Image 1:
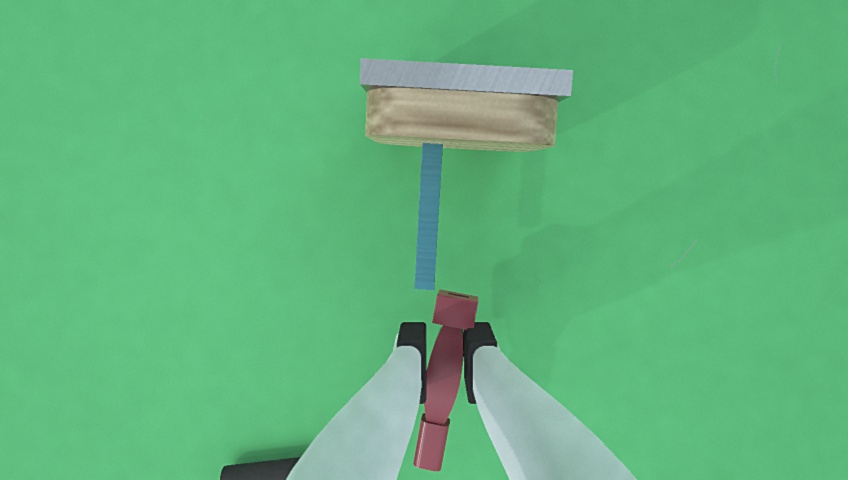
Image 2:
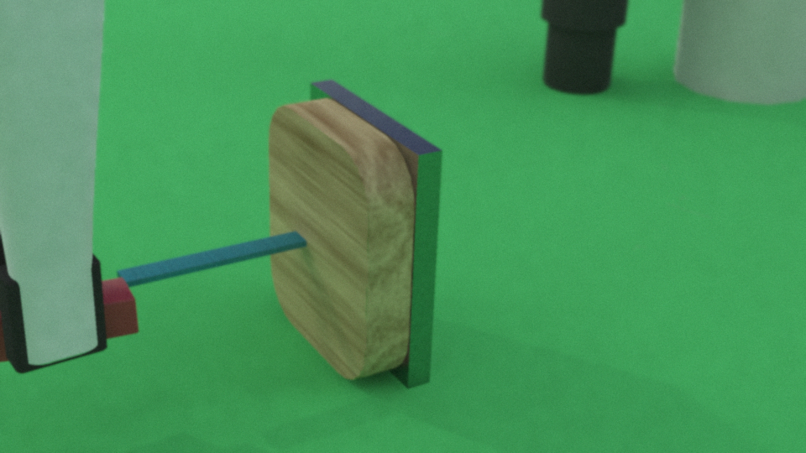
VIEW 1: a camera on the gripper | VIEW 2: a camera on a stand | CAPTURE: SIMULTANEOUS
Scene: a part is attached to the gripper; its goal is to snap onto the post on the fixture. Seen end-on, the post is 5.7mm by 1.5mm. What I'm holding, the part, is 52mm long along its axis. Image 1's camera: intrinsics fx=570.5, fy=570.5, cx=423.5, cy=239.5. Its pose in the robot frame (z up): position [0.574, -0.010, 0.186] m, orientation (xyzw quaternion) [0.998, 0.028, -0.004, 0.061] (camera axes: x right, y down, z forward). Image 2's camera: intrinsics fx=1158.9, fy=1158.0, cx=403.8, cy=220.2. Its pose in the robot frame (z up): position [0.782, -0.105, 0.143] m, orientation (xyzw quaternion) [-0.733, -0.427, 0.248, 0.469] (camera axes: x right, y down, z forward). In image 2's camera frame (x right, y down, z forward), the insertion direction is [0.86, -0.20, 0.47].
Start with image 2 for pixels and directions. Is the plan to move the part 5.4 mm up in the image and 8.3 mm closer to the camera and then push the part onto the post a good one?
No. That move goes the wrong way. Tilt the part's rear end 3° down in the image and 6° closer to the camera, pivoting on its leading end. Roll it 6° clockwise, as seen from its rear end. Move the part 5.4 mm up in the image and 8.3 mm farther from the camera. Then guide it straight on.

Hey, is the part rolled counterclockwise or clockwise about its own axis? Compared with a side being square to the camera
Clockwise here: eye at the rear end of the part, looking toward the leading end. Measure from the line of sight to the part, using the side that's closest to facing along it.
clockwise

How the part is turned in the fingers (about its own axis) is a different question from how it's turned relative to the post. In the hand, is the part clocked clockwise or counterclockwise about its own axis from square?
counterclockwise
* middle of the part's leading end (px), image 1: [458, 295]
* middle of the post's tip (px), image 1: [424, 289]
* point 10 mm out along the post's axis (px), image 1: [422, 323]
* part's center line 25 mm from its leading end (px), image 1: [443, 377]
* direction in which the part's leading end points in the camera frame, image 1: [0.17, -0.98, -0.13]
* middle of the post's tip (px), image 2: [121, 279]
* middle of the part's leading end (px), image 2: [131, 304]
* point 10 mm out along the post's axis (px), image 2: [73, 290]
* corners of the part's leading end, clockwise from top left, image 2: [123, 276], [135, 298], [139, 333], [126, 310]
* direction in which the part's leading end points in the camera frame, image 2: [0.91, -0.16, 0.38]
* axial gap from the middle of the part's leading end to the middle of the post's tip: 1.4 mm
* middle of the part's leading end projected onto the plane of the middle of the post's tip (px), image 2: [137, 302]
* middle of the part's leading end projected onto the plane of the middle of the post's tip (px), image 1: [458, 290]
